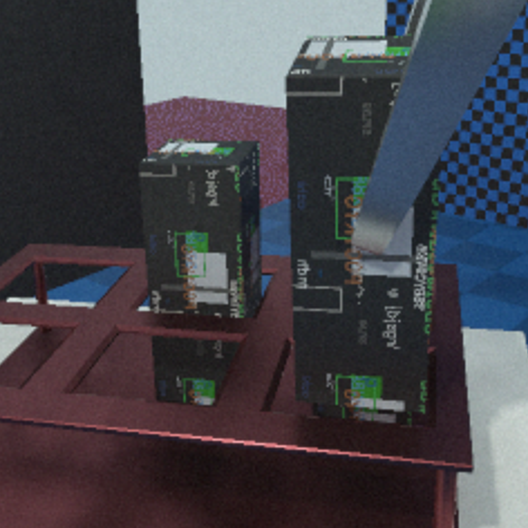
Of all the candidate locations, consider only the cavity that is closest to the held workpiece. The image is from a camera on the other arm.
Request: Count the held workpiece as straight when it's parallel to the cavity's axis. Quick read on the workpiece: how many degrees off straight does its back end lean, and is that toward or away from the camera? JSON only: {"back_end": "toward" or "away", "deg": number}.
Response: {"back_end": "toward", "deg": 8}
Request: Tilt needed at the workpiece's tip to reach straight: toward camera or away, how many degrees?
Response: Toward, 8°
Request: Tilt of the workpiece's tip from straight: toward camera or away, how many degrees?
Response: Away, 8°
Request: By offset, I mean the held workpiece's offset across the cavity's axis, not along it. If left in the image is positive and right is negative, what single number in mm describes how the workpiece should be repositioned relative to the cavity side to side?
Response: +2.8 mm
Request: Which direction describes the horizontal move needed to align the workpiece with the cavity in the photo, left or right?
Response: Left
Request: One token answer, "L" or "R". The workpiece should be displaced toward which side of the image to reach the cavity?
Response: L
